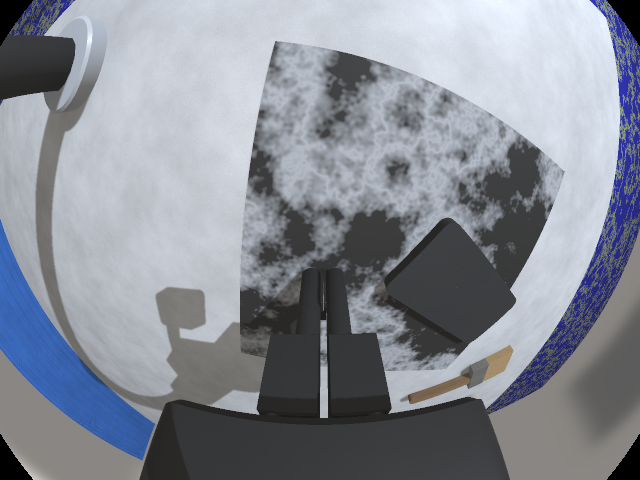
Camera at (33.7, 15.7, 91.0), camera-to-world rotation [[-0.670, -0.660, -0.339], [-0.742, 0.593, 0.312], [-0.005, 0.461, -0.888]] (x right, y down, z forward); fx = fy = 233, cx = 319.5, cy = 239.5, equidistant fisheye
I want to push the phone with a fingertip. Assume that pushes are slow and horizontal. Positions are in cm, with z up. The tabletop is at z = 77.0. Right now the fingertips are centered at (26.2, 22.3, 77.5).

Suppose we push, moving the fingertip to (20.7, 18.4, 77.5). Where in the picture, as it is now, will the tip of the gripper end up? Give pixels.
(405, 290)

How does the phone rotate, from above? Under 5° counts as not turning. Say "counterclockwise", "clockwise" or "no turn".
no turn
